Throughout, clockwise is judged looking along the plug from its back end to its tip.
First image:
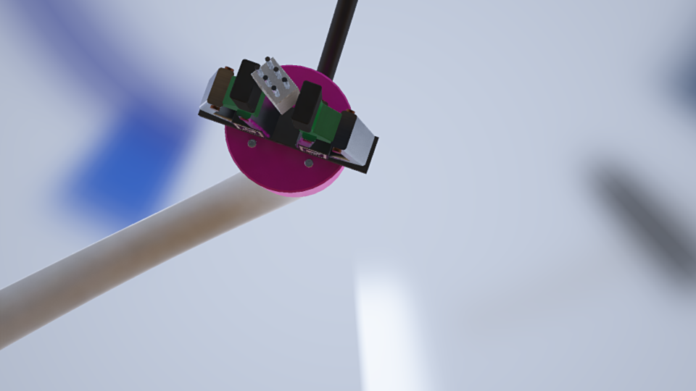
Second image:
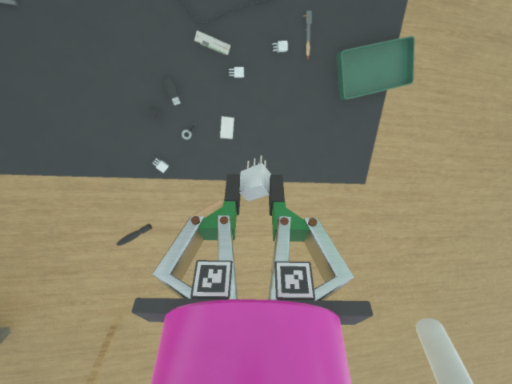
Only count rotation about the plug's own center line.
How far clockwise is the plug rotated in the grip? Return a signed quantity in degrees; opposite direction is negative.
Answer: -32
